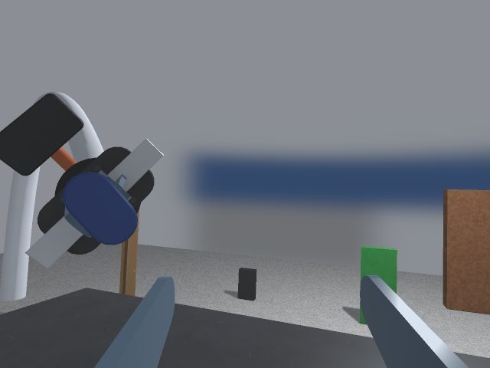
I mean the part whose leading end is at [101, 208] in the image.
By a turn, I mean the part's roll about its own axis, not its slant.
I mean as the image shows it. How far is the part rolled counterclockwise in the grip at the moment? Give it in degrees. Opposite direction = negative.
-7
